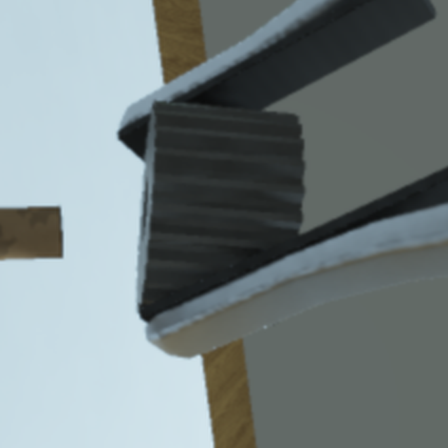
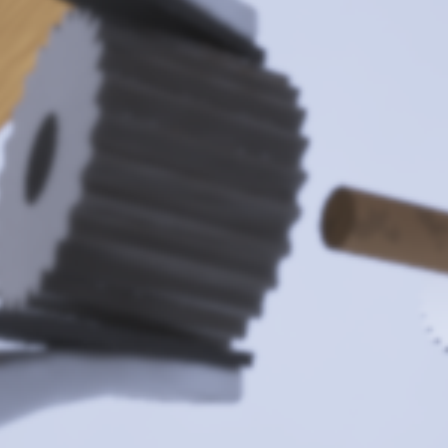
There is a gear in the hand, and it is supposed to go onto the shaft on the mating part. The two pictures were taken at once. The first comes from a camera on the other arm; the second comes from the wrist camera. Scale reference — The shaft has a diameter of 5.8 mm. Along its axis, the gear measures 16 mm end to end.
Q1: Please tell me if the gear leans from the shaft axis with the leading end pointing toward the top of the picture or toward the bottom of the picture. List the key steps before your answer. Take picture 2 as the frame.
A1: Leading end at (241, 214)
10 mm back along its center line: (116, 179)
If it were straight, that would be at (120, 187)
The difference has a component of 6.8 px toward the top of the picture
At about 13.21 px/mm, that's 6.8 / 13.21 = 0.5 mm
Its rear end leans asin(0.5 / 10) = 3° that way, so its leading end points toward the bottom of the picture
Final answer: down

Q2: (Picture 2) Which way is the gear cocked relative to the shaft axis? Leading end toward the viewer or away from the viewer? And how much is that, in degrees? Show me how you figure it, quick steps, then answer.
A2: Leading end at (241, 214)
10 mm back along its center line: (116, 179)
If it were straight, that would be at (120, 187)
The difference has a component of 6.1 px away from the viewer
At about 5.59 px/mm, that's 6.1 / 5.59 = 1.1 mm
Its rear end leans asin(1.1 / 10) = 6° that way, so its leading end points toward the viewer
Final answer: toward, 6°

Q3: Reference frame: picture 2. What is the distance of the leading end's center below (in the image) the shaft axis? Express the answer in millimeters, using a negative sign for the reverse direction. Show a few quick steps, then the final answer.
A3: Leading end at (241, 214), shaft at (336, 217)
Gap along the axis ≈ 9.4 mm
Pushed straight on, it lands at (343, 236)
Its miss has a component of 17.0 px toward the bottom of the picture
Scale that way ≈ 11.8 px/mm
Offset = 17.0 / 11.8 = 1.4 mm
Final answer: 1.4

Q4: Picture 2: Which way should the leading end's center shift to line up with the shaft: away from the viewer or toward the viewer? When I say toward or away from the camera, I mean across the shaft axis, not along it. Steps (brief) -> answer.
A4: Picture 2: leading end at (241, 214), shaft at (336, 217)
Picture 1: leading end at (145, 209), shaft at (61, 232)
Let g be the gap along the axis, d the offset away from picture 2's camera, and s the offset downward in picture 2
s ≈ 1.4 mm
In picture 2 it looks 7.3 mm out along the axis: 0.86 g + 0.51 d = 7.3
In picture 1 it looks -2.2 mm across the axis (down is positive): 0.75 d - 0.66 s = -2.2
Solving: g = 9.5 mm, d = -1.7 mm
Final answer: away

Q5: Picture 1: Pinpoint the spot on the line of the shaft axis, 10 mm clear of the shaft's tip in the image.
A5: (151, 228)

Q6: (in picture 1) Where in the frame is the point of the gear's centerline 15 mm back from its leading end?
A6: (277, 220)

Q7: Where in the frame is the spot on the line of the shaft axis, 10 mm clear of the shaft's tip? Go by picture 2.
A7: (228, 193)

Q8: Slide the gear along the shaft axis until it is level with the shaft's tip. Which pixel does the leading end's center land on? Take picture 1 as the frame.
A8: (60, 212)
